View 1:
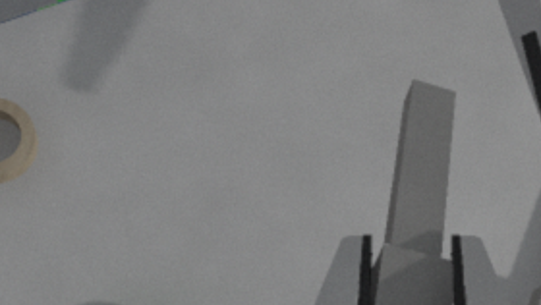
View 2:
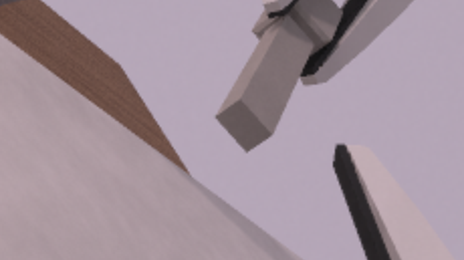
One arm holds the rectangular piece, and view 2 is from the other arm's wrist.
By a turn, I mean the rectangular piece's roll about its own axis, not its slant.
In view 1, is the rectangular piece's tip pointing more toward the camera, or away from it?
away
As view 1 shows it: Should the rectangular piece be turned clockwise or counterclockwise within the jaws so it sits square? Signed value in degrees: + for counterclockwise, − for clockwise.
17
